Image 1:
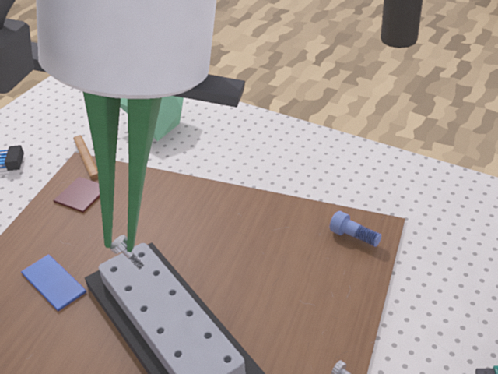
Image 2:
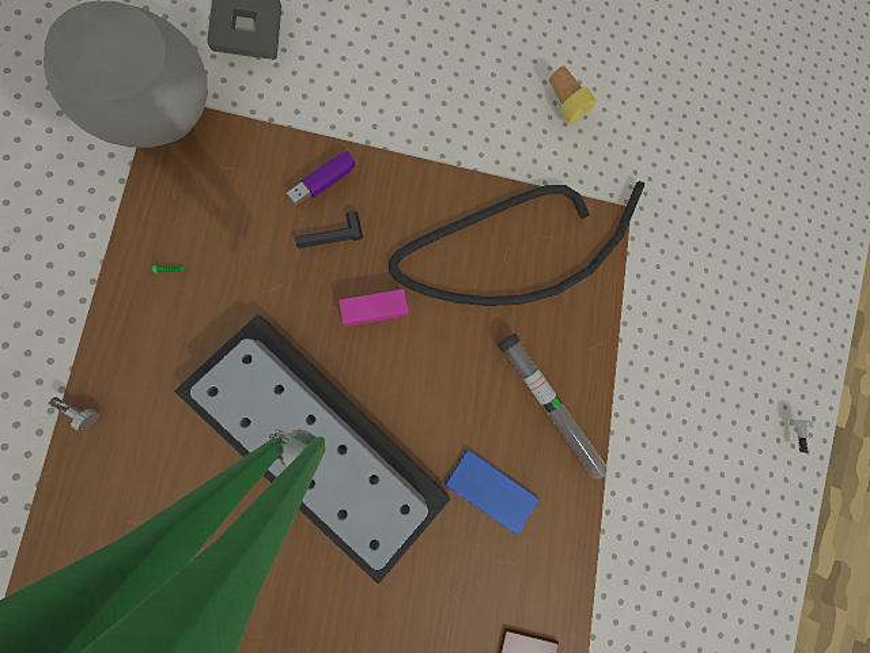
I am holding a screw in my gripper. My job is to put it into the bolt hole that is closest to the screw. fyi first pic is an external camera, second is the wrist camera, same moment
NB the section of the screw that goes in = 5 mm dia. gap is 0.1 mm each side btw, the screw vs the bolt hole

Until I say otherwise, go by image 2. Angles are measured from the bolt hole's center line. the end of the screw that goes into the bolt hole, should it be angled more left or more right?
right

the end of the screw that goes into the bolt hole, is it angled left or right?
left

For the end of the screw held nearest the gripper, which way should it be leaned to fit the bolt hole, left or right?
left

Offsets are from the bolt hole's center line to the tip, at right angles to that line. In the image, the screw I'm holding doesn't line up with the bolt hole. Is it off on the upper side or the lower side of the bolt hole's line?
upper

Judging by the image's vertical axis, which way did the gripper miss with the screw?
Up

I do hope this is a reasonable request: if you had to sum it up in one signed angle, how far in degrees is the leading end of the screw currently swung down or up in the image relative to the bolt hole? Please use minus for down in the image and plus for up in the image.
+4°

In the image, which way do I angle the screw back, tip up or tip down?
Tip down

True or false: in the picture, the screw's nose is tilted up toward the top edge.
True
